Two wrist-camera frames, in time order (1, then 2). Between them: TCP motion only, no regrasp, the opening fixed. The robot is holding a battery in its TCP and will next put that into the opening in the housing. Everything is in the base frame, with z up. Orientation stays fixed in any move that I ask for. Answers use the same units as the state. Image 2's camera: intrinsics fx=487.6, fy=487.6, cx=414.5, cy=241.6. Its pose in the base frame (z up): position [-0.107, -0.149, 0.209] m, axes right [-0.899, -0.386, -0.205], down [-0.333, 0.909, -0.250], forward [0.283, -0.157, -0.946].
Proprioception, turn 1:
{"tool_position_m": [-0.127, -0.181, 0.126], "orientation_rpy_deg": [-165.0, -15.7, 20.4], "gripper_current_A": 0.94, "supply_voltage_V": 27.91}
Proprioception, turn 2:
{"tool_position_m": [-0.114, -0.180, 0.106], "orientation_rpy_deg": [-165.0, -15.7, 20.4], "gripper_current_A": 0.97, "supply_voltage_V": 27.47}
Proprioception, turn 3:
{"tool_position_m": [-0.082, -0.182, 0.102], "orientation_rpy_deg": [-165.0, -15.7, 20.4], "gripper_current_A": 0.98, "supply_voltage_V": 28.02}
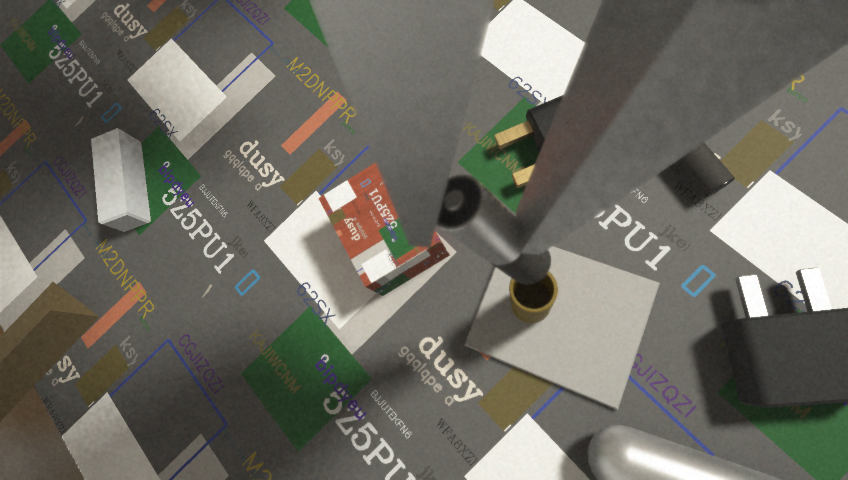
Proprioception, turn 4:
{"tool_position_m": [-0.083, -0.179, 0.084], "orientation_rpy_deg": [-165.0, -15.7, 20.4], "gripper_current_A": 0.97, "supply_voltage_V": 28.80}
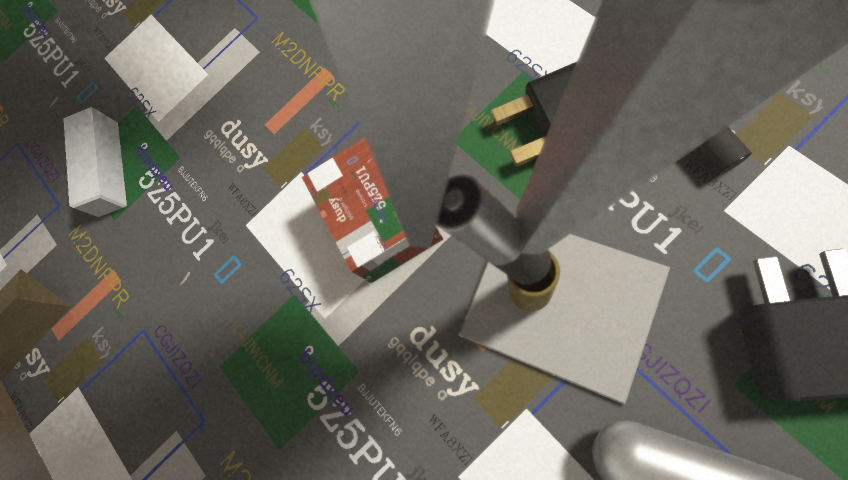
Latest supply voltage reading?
28.80 V
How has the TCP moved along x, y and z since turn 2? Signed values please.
[0.031, 0.001, -0.022]
